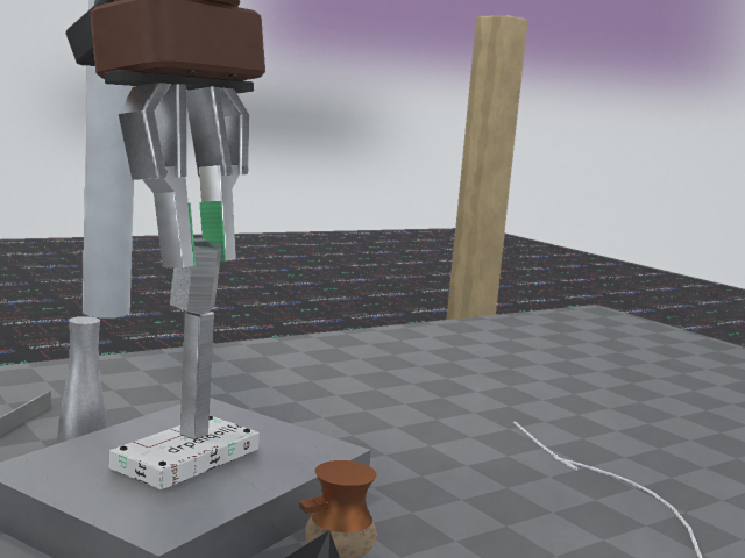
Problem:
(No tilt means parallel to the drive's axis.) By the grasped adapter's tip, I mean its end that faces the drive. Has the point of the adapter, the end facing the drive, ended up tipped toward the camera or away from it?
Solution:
Away from it
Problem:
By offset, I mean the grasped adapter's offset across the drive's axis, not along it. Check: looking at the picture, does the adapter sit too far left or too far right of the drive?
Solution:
Too far left
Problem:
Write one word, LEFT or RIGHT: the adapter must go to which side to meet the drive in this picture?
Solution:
RIGHT
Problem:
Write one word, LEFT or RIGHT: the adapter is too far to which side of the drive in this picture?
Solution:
LEFT
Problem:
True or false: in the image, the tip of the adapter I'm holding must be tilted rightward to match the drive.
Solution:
True
